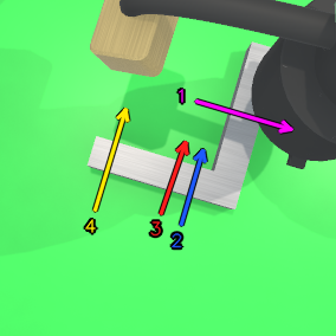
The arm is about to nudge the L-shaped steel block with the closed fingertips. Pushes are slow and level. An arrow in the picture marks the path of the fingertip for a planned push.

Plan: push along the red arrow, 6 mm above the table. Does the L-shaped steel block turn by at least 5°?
Yes
